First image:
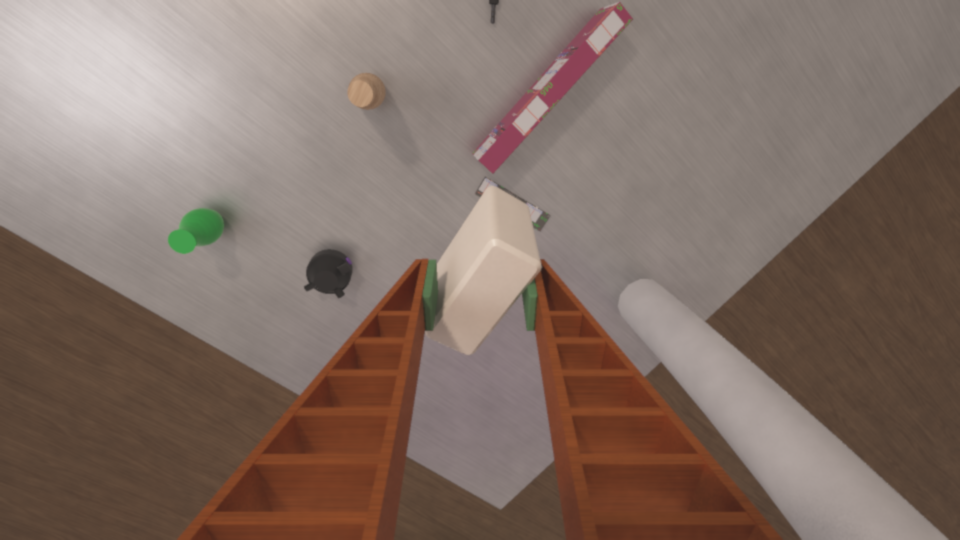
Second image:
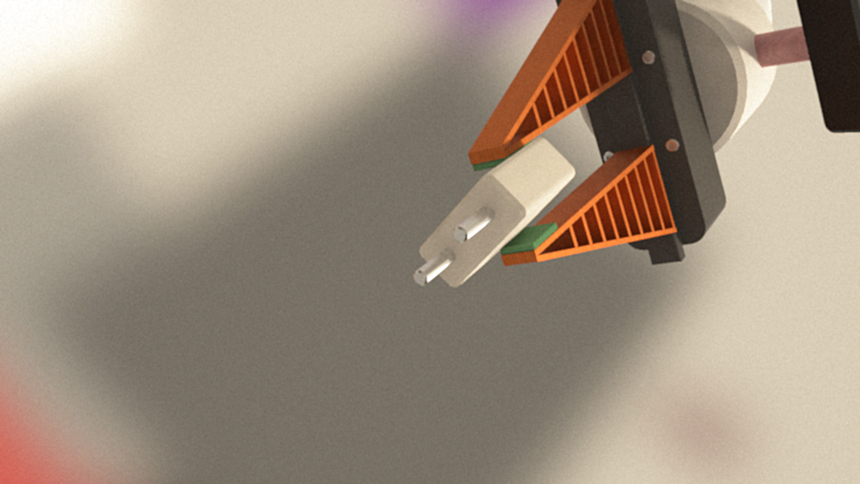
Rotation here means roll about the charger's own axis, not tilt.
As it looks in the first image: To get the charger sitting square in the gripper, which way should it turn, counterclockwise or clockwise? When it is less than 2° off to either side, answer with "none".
counterclockwise

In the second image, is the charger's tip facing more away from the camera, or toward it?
toward

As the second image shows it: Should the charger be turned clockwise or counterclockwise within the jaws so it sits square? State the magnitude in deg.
clockwise, 31°

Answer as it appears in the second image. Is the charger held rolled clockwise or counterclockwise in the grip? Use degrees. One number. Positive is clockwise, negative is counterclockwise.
-31

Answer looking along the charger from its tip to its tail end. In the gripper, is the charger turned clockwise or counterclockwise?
counterclockwise
